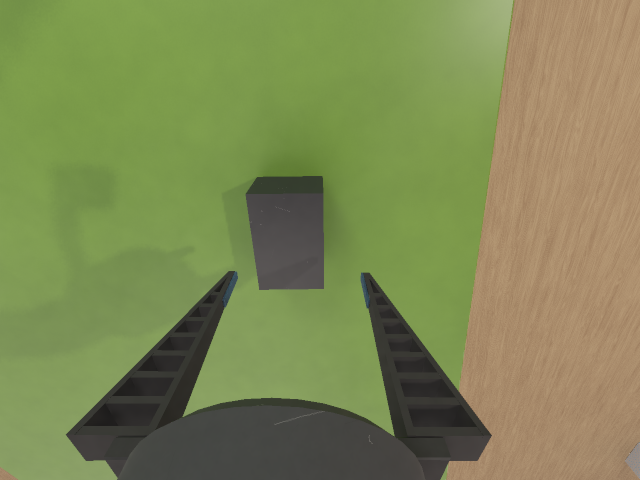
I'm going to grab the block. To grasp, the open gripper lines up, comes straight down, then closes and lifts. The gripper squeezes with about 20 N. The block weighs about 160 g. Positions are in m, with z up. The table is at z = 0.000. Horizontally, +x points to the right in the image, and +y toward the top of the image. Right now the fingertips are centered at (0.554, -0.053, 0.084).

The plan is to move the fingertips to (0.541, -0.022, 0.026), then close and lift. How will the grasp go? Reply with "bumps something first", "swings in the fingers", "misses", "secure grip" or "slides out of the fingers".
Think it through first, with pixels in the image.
Open fingertips: (232, 192) and (334, 194)
Their height above the table: 0.026 m
Way in: clear.
The fingers overlap it by 0.015 m from their tips.
Width at the pads: 0.052 m
Once gripped, the pads press on it head-on.
Weight: about 160 g
Center of mass: (290, 233), 0.036 m horizontally from the middle of where it's gripped
The pads can hold that.
Answer: secure grip
